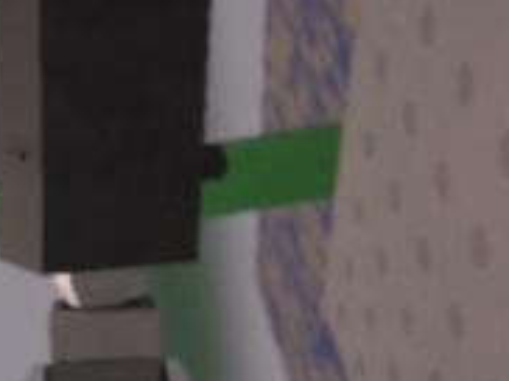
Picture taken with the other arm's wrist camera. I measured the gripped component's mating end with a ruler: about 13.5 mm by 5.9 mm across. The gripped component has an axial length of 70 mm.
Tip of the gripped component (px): (96, 302)
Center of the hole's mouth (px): (103, 304)
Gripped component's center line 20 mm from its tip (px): (98, 180)
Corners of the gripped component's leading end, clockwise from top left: (69, 303), (112, 298), (123, 302), (80, 307)
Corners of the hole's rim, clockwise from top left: (61, 301), (144, 298), (146, 307), (60, 310)
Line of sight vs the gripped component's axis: 77°
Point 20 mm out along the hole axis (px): (98, 185)
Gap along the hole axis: 1 mm
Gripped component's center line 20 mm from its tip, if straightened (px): (92, 181)

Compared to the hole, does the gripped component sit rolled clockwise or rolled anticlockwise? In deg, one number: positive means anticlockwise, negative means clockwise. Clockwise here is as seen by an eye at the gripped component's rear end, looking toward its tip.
+30

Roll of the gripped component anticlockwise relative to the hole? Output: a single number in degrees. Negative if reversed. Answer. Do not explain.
+30

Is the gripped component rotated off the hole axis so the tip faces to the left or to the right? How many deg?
3° left

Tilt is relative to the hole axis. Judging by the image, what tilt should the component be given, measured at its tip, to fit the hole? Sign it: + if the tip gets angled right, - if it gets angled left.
3°

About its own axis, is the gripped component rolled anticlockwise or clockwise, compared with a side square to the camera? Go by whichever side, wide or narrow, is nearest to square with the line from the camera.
Anticlockwise
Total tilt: 3°
